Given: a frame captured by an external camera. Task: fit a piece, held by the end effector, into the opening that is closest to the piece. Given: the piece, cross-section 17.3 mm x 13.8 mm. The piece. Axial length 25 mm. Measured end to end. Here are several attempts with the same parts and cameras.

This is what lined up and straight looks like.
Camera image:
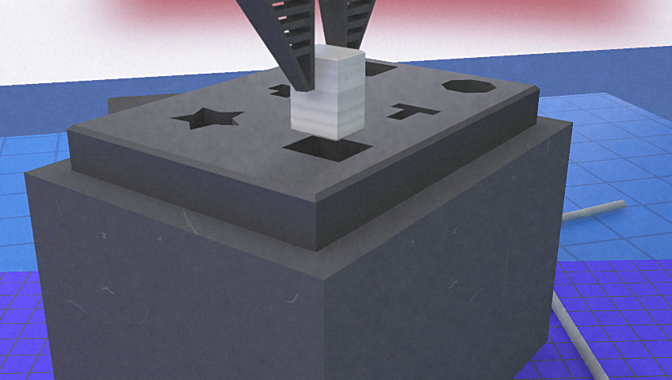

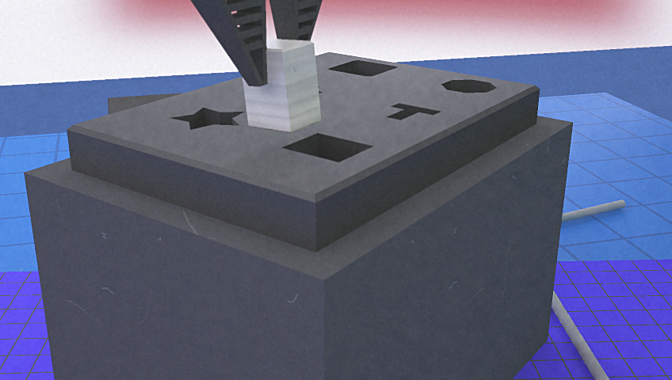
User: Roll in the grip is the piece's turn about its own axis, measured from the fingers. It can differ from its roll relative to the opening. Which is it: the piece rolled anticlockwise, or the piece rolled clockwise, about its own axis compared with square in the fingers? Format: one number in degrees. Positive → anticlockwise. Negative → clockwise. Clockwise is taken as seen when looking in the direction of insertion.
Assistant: -9
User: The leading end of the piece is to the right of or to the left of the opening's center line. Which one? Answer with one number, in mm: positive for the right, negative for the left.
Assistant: -13
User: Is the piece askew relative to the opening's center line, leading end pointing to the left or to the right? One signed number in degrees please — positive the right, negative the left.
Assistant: +5

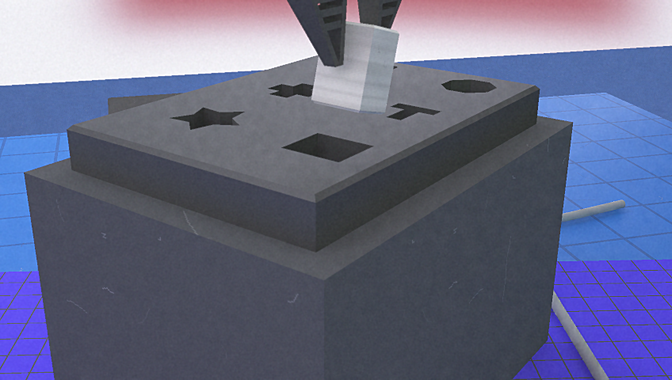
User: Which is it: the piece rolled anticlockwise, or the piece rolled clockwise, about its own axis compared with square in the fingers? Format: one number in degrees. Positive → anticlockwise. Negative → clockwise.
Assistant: 0
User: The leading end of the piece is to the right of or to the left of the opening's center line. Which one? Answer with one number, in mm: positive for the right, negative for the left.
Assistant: +6
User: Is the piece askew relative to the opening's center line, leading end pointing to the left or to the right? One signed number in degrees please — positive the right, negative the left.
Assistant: -10

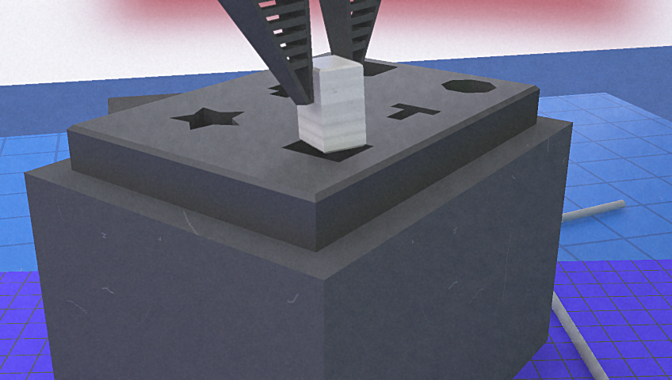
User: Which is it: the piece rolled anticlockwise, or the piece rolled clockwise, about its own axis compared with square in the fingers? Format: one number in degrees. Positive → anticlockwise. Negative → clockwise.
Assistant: -27
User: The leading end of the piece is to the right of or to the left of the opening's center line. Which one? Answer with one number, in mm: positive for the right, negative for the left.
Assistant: +1
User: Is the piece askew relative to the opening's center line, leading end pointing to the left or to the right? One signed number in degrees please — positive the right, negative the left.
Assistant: +3

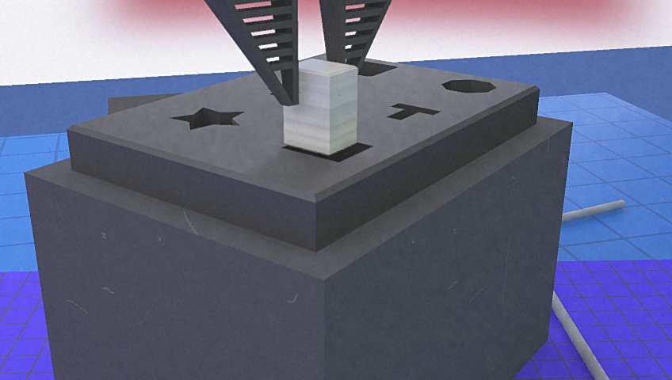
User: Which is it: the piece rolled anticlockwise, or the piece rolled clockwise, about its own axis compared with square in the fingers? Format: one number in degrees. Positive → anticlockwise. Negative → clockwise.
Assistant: +15
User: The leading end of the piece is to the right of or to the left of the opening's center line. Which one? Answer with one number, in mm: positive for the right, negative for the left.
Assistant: -2
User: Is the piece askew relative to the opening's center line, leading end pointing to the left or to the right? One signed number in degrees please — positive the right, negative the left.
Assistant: 0

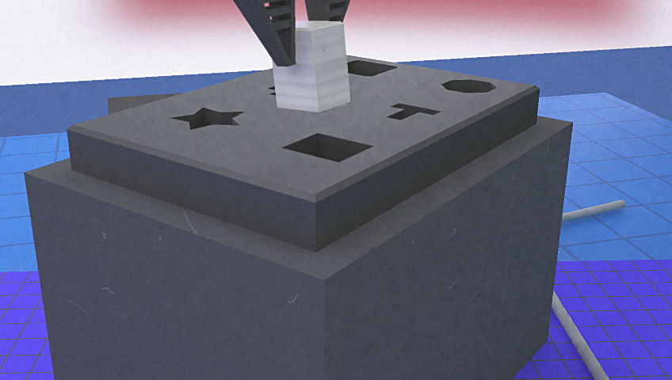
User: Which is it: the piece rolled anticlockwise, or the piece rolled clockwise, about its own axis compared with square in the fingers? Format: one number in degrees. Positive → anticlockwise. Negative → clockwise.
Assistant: -7
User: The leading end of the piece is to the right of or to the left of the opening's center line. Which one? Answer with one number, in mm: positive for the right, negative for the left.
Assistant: -4
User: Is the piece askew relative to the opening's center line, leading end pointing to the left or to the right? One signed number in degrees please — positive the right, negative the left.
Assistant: +5
